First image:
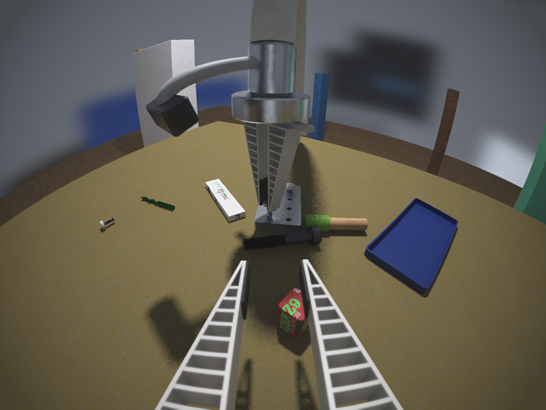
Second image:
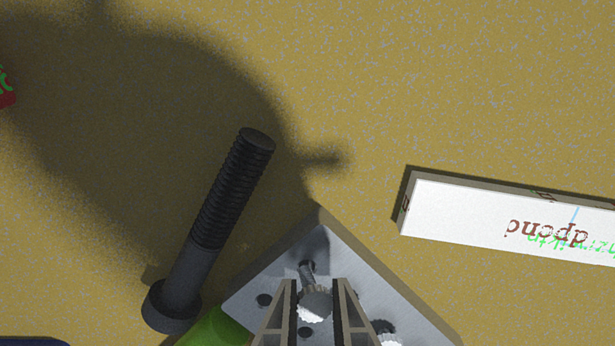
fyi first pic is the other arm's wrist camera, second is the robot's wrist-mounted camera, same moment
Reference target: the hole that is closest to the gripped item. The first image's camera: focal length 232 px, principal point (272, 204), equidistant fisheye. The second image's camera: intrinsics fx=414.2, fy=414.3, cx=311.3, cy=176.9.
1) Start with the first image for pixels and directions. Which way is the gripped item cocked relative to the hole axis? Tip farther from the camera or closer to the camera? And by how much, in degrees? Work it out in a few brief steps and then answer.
If it were straight, the gripped item would be seen about 53° from end-on
It's seen about 59° from end-on
Its rear end leans 59 - 53 = 6° farther from the camera, so its tip points closer to the camera
Answer: 6 deg closer
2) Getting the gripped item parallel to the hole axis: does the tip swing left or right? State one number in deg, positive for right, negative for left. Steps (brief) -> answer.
Tip at (270, 217)
10 mm back along its center line: (269, 211)
If it were straight, that would be at (270, 211)
The difference has a component of 1.1 px left
At about 0.74 px/mm, that's 1.1 / 0.74 = 1.5 mm
Its rear end leans asin(1.5 / 10) = 9° that way, so its tip points right
Answer: -9
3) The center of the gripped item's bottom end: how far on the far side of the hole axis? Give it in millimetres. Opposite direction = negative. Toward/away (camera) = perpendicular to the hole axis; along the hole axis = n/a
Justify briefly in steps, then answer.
The first image: tip at (270, 217), hole at (269, 217)
The second image: tip at (304, 270), hole at (306, 267)
Let g be the gap along the axis, d the offset away from the first image's camera, and s the offset to the right in the first image
s ≈ 1.2 mm
In the first image it looks 0.4 mm out along the axis: 0.79 g + 0.61 d = 0.4
In the second image it looks -0.9 mm across the axis (right is positive): 0.76 d - 0.66 s = -0.9
Solving: g = 0.6 mm, d = -0.1 mm
Answer: -0.1
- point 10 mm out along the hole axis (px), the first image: (269, 211)
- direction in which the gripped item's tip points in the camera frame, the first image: [0.12, 0.87, 0.48]
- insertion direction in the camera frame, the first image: [-0.03, 0.83, 0.56]
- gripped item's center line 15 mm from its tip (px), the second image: (311, 291)
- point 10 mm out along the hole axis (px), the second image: (306, 282)
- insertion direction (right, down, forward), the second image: [-0.01, -0.40, 0.92]
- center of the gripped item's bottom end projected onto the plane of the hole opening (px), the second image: (304, 269)
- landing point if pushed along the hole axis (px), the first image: (270, 217)
